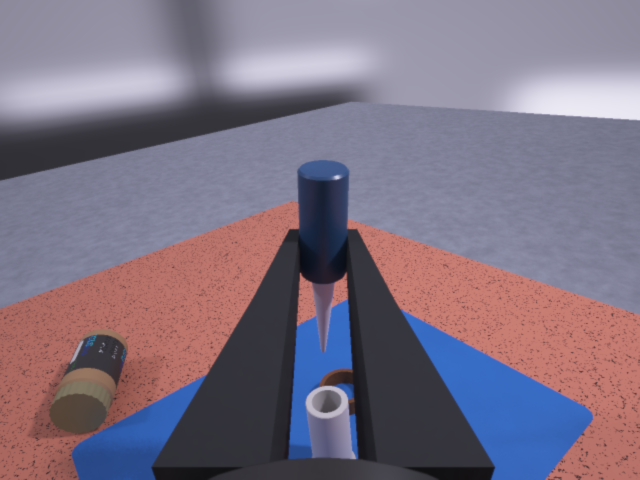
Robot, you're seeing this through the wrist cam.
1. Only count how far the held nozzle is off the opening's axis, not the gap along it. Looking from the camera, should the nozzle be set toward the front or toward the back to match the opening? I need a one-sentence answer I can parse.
It should be set toward the back.

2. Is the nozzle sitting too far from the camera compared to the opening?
No

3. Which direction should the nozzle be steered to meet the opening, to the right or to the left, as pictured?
It should be steered to the left.

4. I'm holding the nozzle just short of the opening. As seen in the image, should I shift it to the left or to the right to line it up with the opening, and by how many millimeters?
To the left, 1 mm

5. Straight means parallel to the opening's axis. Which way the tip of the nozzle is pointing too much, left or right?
It points too much to the left.

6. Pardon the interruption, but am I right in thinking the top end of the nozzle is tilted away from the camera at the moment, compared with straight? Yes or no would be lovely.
No
